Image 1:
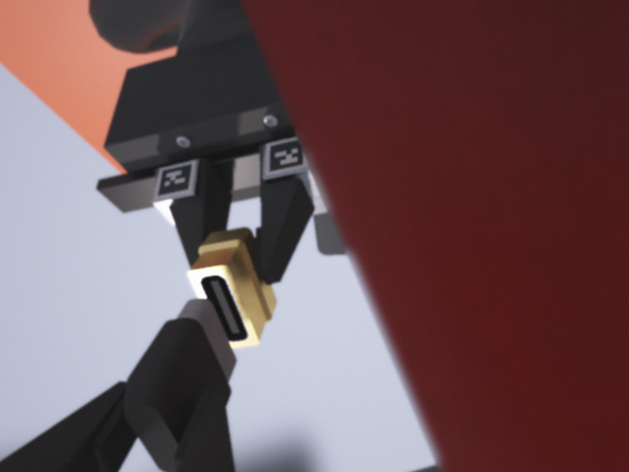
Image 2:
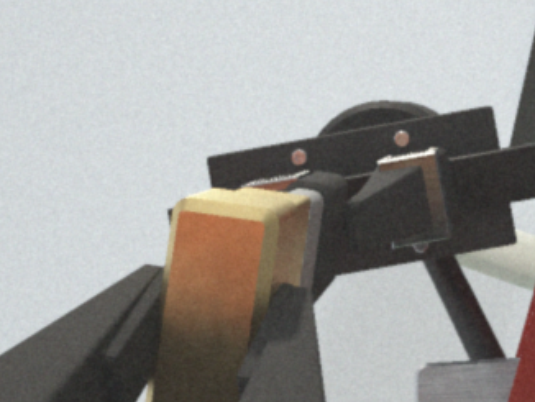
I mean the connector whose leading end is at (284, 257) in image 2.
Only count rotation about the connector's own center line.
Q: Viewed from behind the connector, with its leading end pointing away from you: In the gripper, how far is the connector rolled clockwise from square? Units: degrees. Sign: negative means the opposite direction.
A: -18
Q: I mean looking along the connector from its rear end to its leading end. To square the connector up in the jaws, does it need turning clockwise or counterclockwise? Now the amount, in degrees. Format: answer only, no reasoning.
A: 18° clockwise
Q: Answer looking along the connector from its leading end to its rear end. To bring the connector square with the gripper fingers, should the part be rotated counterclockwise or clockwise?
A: counterclockwise
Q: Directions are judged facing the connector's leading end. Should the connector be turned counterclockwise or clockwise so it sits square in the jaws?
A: counterclockwise
